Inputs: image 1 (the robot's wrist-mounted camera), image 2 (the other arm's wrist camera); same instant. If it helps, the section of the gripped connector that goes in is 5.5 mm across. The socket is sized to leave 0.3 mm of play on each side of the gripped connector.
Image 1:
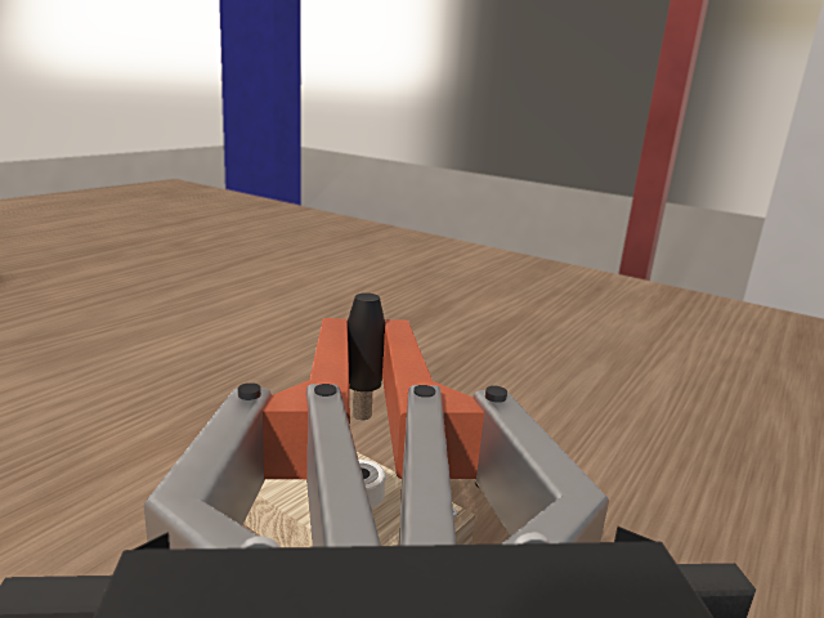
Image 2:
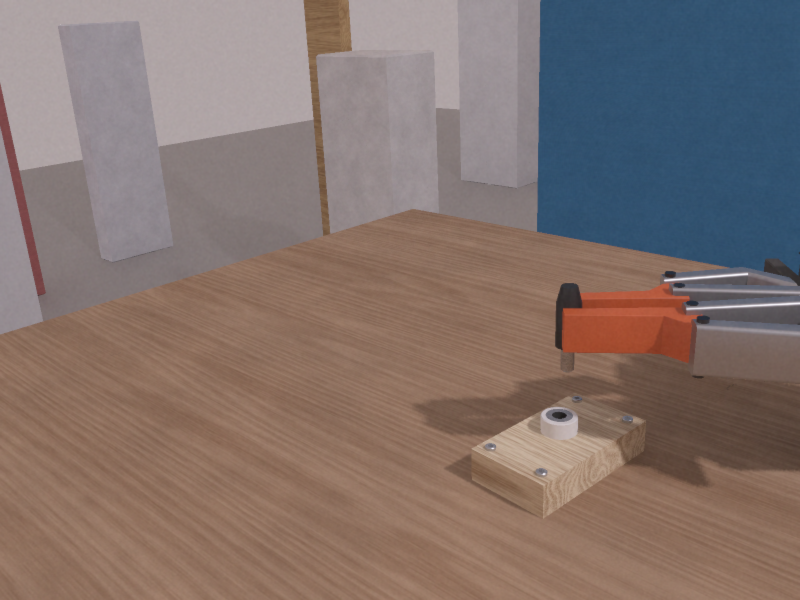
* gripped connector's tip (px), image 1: (362, 417)
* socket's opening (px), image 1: (360, 473)
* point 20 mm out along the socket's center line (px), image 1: (362, 415)
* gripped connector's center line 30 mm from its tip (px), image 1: (366, 319)
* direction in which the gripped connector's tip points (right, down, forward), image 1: [-0.06, 0.93, 0.35]
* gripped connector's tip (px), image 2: (567, 370)
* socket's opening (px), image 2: (559, 415)
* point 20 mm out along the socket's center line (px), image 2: (560, 371)
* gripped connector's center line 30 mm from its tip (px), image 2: (569, 301)
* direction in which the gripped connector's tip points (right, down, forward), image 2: [0.05, 0.94, 0.35]
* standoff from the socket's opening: 21 mm
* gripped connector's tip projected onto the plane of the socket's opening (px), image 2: (565, 415)
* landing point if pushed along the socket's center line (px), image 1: (359, 478)
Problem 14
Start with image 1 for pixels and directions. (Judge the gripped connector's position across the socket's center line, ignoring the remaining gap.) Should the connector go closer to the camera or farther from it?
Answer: Farther
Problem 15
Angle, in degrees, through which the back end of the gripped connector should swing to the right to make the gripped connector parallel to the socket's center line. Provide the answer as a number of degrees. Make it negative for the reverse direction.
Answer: 0
